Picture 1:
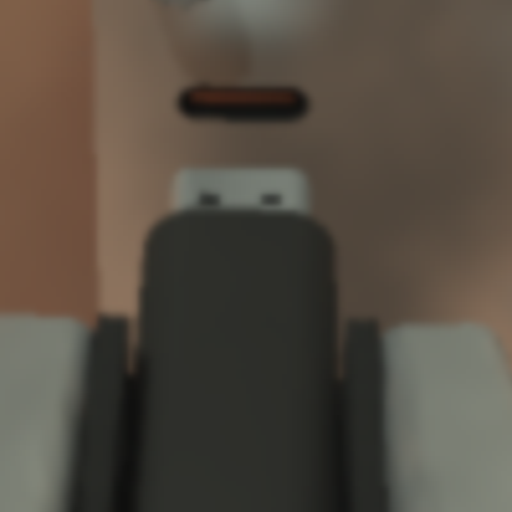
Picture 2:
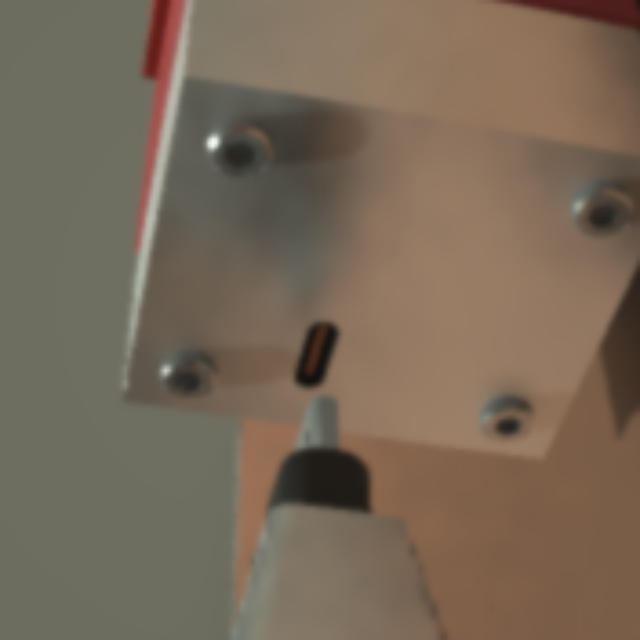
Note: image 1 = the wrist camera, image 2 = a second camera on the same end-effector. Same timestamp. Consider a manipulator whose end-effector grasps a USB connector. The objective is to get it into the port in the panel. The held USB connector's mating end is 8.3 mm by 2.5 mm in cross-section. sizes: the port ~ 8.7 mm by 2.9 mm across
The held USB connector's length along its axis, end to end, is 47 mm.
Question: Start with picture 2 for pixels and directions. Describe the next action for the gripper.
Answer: It's lined up and straight, so guide it straight in.
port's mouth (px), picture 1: (243, 104)
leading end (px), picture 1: (240, 182)
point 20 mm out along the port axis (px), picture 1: (238, 304)
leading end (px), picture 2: (316, 425)
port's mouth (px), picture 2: (316, 355)
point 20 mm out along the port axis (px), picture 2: (318, 531)
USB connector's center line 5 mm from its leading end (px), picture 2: (317, 470)
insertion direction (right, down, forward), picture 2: [0.00, -0.68, 0.73]
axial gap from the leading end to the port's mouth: 8.5 mm
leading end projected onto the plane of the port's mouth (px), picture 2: (315, 356)
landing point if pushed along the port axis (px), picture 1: (242, 103)
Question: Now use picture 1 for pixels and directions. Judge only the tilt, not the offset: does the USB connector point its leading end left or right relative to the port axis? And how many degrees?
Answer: 0 deg
